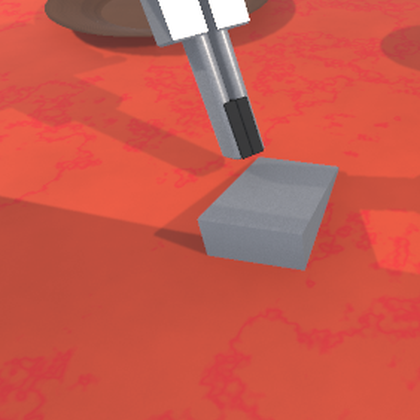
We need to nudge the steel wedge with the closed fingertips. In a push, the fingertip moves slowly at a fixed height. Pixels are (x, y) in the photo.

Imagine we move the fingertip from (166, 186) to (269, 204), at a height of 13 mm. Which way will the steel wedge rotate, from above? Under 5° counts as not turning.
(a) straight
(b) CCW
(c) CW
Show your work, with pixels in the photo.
In the photo, it goes mostly right.
The center of mass is at (272, 210). Projected to the push's height, it's at (271, 203).
The push's line passes through the center of mass.
Pushing right, through the center of mass, slides it with almost no turn.
Answer: a
